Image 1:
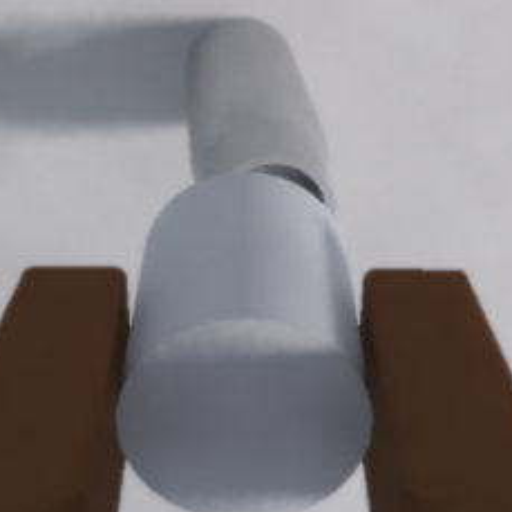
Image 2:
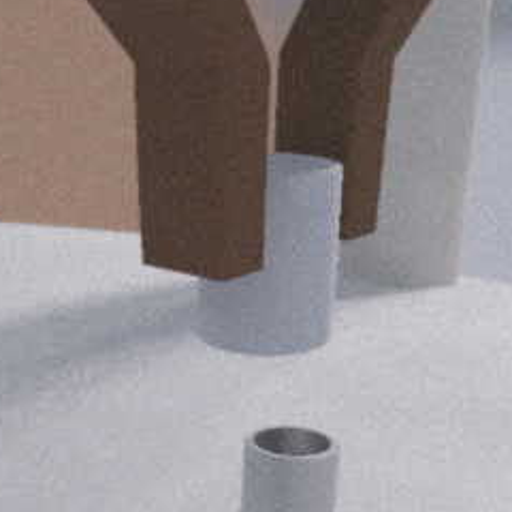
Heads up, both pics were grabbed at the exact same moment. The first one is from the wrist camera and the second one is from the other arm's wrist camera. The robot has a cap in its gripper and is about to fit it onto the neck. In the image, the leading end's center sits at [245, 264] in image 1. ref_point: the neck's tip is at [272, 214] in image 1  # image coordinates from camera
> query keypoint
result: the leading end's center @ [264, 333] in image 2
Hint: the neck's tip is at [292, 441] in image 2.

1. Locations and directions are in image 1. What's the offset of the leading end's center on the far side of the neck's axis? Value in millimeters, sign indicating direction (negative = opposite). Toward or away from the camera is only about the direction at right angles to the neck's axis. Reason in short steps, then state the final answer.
Image 1: leading end at [245, 264], neck at [272, 214]
Image 2: leading end at [264, 333], neck at [292, 441]
Let g be the gap along the axis, d the offset away from image 1's camera, and s the offset to the right in image 1
s ≈ -4.2 mm
In image 1 it looks 4.5 mm out along the axis: 0.44 g + 0.9 d + 0.03 s = 4.5
In image 2 it looks 17.2 mm out along the axis: 0.93 g - 0.14 d + 0.33 s = 17.2
Solving: g = 19.3 mm, d = -4.3 mm
Final answer: -4.3

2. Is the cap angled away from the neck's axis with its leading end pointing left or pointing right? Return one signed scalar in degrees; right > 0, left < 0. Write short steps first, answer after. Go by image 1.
Leading end at [245, 264]
20 mm back along its center line: [244, 374]
If it were straight, that would be at [262, 369]
The difference has a component of 18.3 px left
At about 10.99 px/mm, that's 18.3 / 10.99 = 1.7 mm
Its back end leans asin(1.7 / 20) = 5° that way, so its leading end points right
Final answer: 5
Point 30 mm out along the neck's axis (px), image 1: [302, 344]
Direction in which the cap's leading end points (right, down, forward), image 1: [-0.03, -0.53, 0.85]
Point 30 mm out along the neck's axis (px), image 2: [304, 267]
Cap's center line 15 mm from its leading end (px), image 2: [267, 243]
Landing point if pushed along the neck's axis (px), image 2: [258, 443]
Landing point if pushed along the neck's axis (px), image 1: [233, 189]

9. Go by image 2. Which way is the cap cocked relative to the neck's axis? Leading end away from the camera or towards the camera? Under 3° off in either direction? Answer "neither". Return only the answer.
Away

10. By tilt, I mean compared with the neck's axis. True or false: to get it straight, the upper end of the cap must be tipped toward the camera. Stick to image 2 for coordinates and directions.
False

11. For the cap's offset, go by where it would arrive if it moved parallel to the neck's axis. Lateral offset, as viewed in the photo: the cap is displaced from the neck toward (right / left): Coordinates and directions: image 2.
Left

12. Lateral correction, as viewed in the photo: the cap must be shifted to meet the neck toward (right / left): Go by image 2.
Right
